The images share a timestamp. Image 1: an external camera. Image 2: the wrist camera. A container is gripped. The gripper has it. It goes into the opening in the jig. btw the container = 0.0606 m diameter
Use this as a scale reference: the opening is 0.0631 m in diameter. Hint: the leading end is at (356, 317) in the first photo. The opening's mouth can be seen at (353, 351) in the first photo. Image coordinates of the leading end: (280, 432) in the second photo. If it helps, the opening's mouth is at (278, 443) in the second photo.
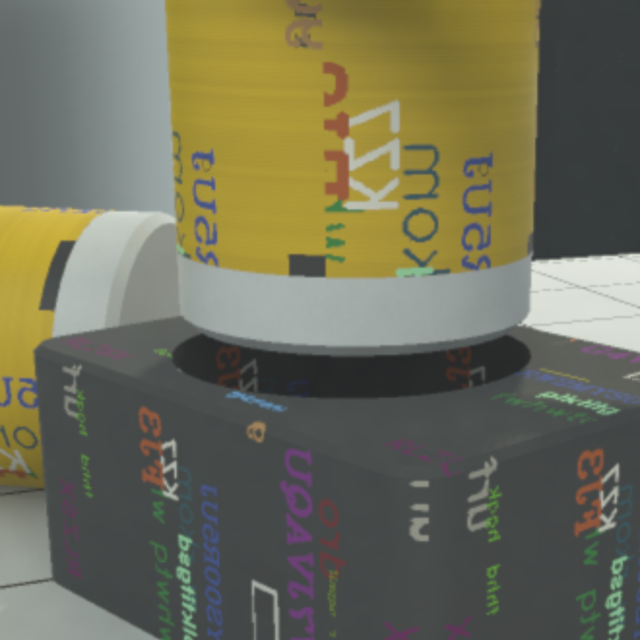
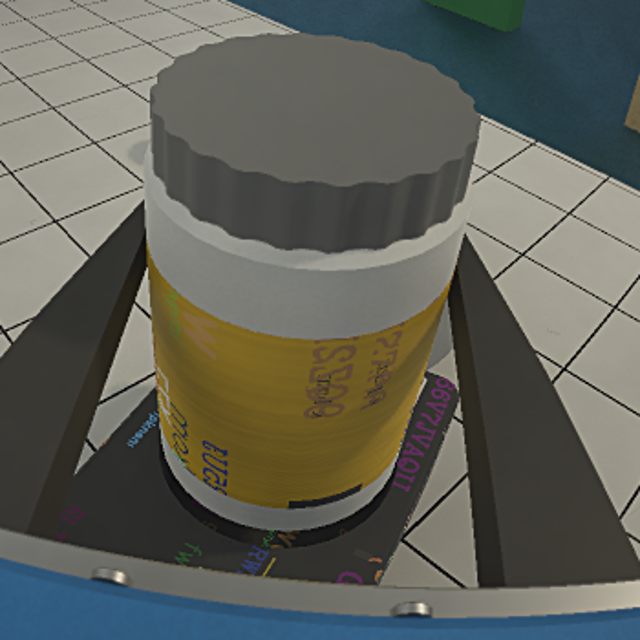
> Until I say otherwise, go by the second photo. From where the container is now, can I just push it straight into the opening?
Yes. It's lined up and straight, so push it straight in.
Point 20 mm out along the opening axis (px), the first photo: (351, 237)
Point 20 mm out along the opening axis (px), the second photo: (284, 397)
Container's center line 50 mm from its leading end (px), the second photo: (296, 291)
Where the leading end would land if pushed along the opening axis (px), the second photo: (278, 446)
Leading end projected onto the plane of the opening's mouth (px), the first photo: (357, 351)
